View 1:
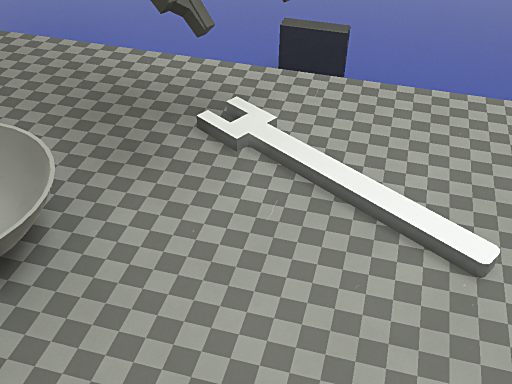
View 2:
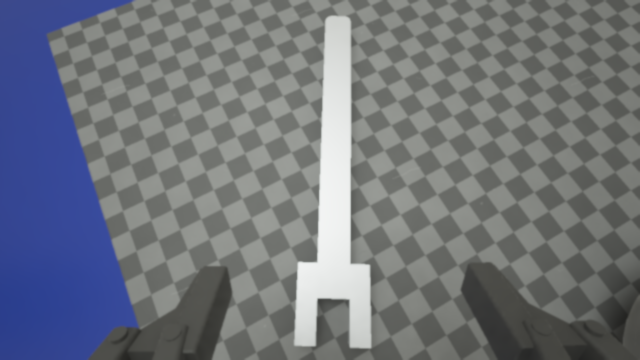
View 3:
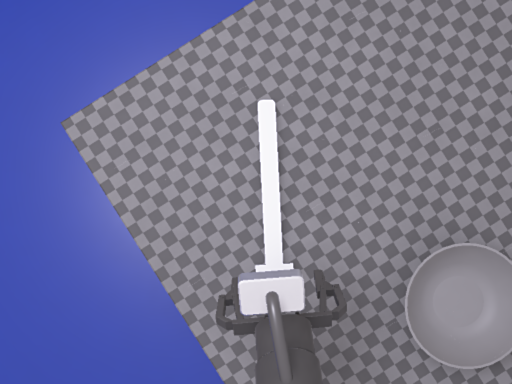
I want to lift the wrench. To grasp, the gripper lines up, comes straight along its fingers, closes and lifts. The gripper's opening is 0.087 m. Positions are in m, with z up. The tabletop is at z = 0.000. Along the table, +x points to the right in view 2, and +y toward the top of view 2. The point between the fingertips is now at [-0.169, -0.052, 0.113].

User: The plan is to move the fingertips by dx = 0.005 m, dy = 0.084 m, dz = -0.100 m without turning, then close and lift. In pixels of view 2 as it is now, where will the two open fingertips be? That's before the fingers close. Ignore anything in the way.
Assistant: [283, 162] and [395, 161]

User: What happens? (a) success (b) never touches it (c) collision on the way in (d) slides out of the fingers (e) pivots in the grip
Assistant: a

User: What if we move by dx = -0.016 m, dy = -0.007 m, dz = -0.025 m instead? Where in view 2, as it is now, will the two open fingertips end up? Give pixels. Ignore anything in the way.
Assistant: [208, 294] and [403, 291]

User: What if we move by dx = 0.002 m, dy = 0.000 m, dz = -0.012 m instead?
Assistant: [243, 279] and [454, 276]

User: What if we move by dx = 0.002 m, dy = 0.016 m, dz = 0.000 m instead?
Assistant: [240, 236] and [463, 233]

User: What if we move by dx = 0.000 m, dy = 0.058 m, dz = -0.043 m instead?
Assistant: [261, 170] and [414, 169]

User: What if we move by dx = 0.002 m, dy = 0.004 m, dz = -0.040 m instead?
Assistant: [258, 268] and [429, 266]

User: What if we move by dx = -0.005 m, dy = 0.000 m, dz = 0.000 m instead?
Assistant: [216, 280] and [449, 276]
